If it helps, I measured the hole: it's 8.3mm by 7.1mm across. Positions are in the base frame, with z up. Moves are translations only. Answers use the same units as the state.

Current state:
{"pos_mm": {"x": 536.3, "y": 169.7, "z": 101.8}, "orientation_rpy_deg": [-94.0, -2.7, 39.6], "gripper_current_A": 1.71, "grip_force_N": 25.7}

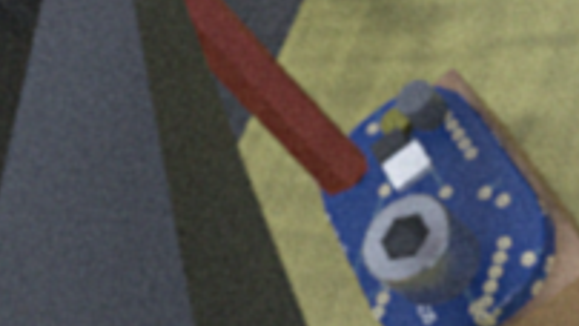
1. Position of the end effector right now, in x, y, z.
{"x": 536.3, "y": 169.7, "z": 101.8}
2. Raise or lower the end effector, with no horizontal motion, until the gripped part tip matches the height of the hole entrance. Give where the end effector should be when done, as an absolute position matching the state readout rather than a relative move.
{"x": 536.3, "y": 169.7, "z": 89.2}
